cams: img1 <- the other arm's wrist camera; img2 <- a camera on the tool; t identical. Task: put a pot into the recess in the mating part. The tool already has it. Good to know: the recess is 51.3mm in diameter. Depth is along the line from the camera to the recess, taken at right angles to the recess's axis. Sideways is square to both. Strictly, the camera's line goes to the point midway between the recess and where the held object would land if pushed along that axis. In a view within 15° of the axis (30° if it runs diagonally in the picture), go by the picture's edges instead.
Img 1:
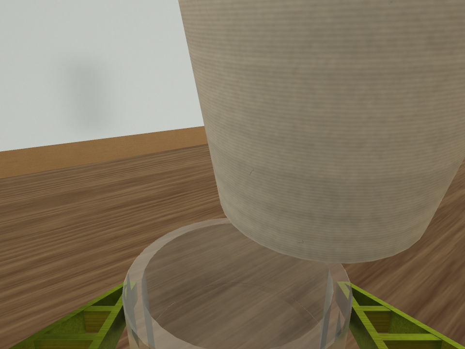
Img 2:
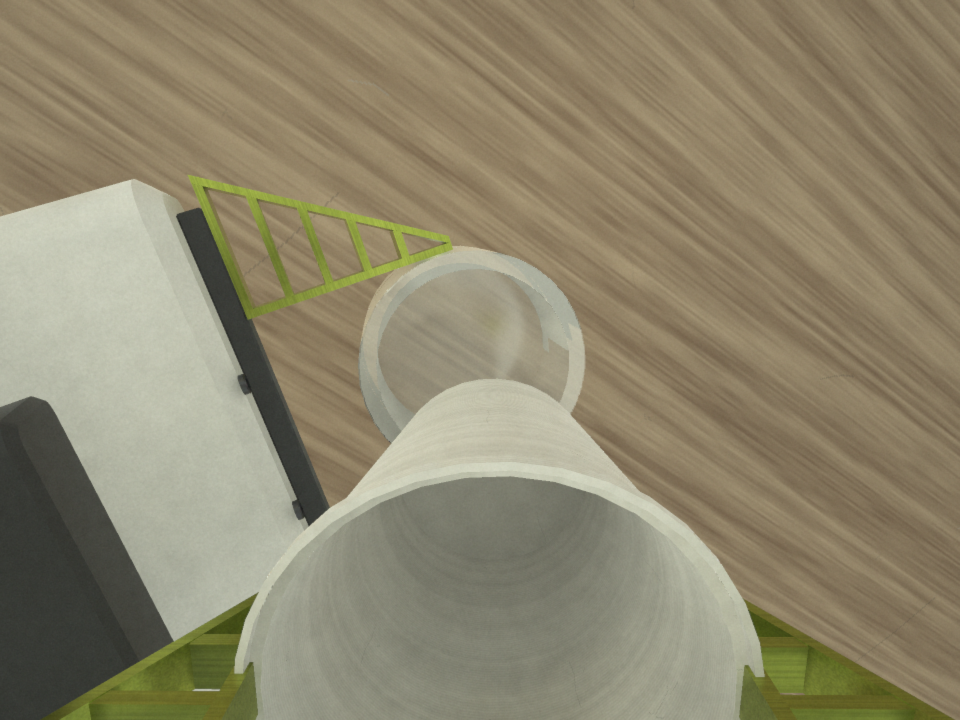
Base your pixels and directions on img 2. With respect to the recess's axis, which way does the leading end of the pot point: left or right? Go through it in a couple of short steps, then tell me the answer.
Leading end at [492, 473]
50 mm back along its center line: [495, 605]
If it were straight, that would be at [550, 601]
The difference has a component of 50.0 px left
At about 6.69 px/mm, that's 50.0 / 6.69 = 7.5 mm
Its tail end leans asin(7.5 / 50) = 9° that way, so its leading end points right
=> right

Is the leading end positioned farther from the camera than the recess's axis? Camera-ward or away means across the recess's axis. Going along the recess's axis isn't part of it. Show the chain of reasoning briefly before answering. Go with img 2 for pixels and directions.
Img 2: leading end at [492, 473], recess at [475, 367]
Img 1: leading end at [316, 191], recess at [236, 269]
Let g be the gap along the axis, d the offset away from img 2's camera, and s the offset to the right in img 2
s ≈ -8.4 mm
In img 2 it looks 22.4 mm out along the axis: 0.26 g + 0.96 d + 0.09 s = 22.4
In img 1 it looks 17.4 mm out along the axis: 0.79 g + 0.11 d + 0.6 s = 17.4
Solving: g = 26.0 mm, d = 17.1 mm
=> yes
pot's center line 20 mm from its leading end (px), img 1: [325, 105]
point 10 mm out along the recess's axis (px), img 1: [237, 238]
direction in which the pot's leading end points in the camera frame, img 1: [0.04, 0.87, 0.49]
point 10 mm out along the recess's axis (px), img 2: [481, 376]
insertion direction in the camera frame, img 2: [-0.15, -0.21, 0.97]
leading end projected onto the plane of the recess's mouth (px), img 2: [475, 435]
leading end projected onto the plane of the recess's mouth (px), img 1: [306, 283]

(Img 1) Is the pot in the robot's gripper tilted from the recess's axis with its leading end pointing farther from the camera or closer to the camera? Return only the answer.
farther

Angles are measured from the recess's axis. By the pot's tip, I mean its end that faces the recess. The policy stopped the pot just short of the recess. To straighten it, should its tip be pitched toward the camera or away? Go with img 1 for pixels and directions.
Its tip should be pitched toward the camera.
